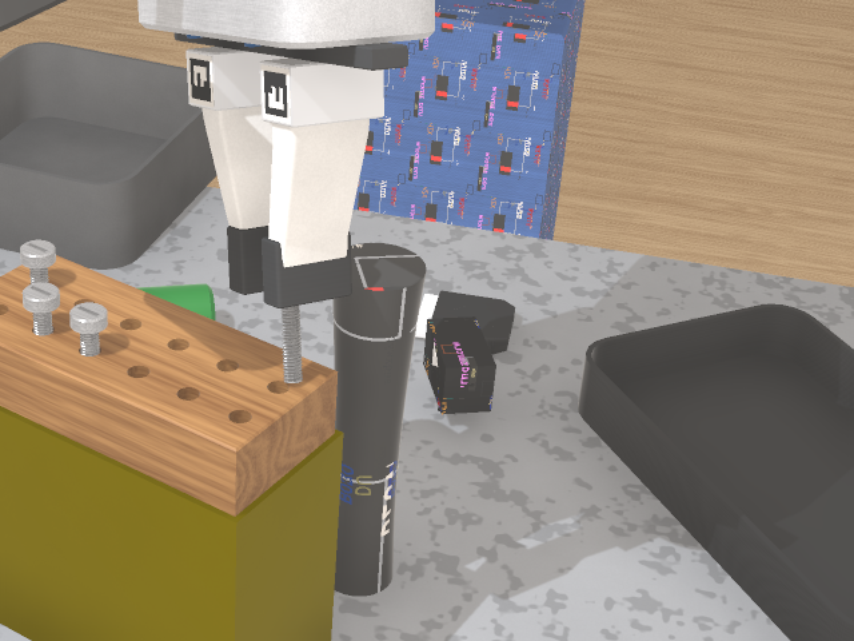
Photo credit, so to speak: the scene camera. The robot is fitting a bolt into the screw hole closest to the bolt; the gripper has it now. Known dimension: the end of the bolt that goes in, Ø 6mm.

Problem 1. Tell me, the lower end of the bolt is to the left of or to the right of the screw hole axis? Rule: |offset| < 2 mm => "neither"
Right
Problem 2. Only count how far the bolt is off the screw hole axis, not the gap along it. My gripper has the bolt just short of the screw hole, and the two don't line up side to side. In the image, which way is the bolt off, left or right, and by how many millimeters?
Right, 4 mm
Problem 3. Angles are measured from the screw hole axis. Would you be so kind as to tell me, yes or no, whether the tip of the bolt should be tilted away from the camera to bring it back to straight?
Yes
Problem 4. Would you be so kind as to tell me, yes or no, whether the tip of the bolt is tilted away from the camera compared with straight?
No
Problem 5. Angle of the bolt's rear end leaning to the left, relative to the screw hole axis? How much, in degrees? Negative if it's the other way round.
4
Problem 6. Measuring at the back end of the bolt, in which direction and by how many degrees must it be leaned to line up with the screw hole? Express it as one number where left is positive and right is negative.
-4°
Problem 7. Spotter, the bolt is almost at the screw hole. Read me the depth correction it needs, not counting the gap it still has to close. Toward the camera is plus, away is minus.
+2 mm
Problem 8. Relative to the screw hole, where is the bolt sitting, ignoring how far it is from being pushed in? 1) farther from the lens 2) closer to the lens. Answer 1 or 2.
1
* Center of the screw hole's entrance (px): (278,387)
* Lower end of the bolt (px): (293,380)
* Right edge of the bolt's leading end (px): (302,380)
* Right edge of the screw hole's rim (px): (289,387)
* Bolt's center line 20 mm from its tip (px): (290,318)
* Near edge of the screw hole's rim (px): (278,393)
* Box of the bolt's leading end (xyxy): [283, 378, 302, 383]
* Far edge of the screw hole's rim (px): (278,380)
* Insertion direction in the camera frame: [-0.07, 0.85, 0.53]
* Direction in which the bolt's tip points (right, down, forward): [0.02, 0.96, 0.27]
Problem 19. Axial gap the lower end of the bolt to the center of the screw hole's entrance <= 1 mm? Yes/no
Yes
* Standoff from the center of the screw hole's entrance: 0.1 cm
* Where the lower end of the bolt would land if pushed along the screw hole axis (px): (293,383)
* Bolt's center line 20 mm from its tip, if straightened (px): (295,325)
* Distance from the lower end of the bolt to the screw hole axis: 0.5 cm
